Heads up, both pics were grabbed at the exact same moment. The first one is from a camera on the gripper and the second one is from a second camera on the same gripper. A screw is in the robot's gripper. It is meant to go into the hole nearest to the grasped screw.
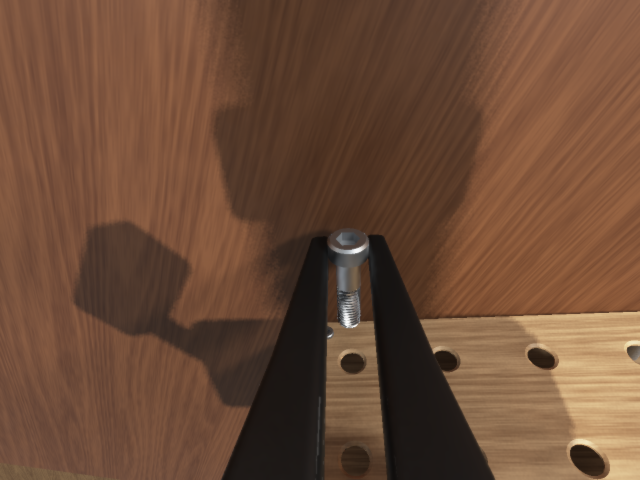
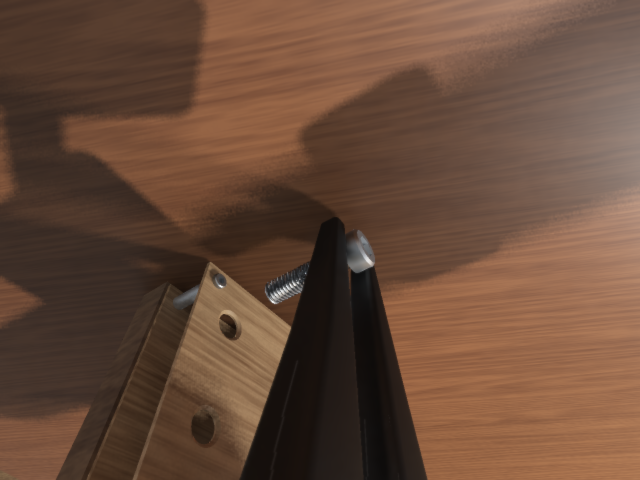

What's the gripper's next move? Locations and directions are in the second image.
Tilt the screw's rear end 4° toward the viewer, pivoting on its tip. Move the screw 3 mm toward the bottom of the picture and 4 mm toward the viewer. Then push it straight in.
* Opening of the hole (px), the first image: (351, 361)
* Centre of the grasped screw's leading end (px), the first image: (348, 320)
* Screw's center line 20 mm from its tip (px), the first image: (348, 278)
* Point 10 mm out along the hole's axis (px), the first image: (350, 345)
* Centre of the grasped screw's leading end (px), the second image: (271, 293)
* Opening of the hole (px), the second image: (230, 324)
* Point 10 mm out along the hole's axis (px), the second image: (252, 314)
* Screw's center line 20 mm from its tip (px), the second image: (322, 268)
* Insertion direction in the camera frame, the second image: [-0.81, 0.43, 0.40]
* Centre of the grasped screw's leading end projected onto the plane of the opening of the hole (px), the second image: (233, 312)
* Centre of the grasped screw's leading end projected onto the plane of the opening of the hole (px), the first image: (351, 348)
